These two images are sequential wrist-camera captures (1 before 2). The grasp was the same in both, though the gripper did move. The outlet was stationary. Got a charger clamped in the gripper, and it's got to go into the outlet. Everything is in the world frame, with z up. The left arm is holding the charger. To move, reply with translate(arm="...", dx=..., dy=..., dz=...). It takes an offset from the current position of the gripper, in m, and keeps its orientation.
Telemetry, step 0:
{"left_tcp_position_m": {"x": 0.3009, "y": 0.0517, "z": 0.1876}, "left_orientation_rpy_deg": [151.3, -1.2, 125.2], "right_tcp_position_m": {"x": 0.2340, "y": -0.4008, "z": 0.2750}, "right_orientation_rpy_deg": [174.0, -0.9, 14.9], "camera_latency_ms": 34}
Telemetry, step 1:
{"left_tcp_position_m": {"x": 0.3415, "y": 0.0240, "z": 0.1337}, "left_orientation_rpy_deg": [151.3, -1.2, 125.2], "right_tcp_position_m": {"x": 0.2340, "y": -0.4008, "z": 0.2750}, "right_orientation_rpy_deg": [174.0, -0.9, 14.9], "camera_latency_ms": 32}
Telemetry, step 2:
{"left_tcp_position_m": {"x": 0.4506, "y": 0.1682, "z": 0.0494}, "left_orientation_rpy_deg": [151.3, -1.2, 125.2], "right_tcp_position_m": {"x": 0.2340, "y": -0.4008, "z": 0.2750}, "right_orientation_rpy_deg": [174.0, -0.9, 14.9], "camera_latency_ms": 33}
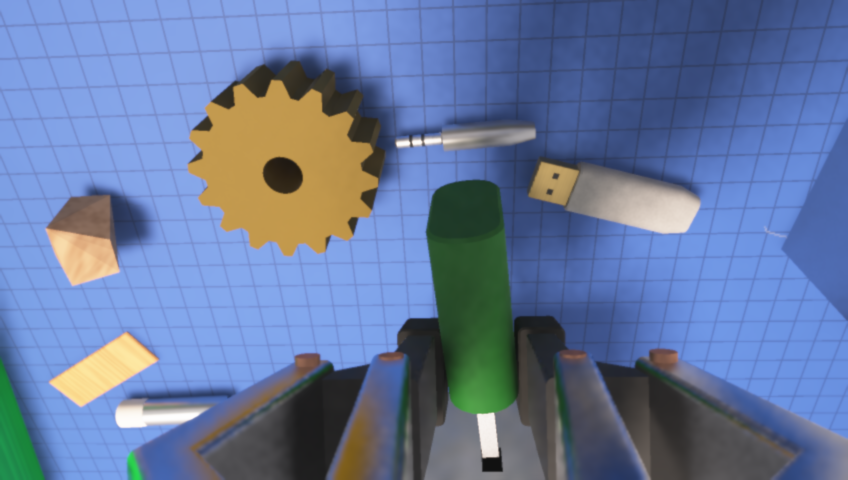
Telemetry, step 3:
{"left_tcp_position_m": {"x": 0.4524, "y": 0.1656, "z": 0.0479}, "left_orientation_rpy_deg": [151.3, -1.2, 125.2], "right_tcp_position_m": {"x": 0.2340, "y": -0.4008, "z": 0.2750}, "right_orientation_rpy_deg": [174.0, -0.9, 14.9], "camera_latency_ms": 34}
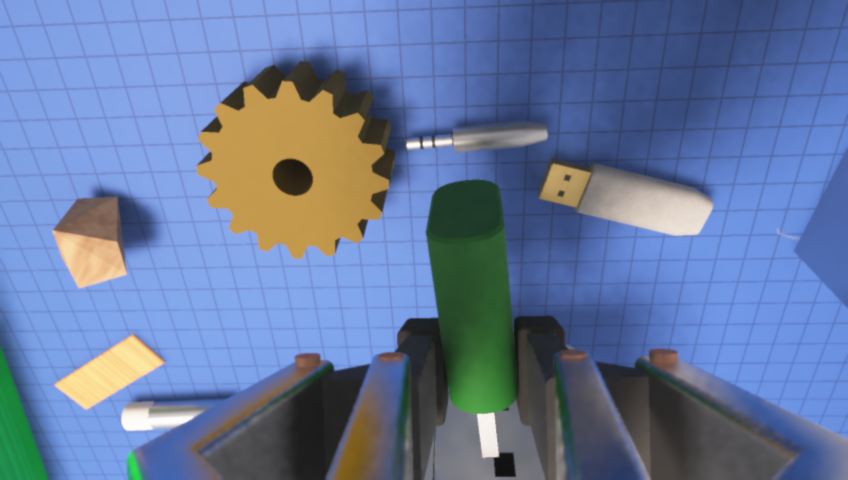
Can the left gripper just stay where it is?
translate(arm="left", dx=0.0000, dy=0.0000, dz=0.0000)
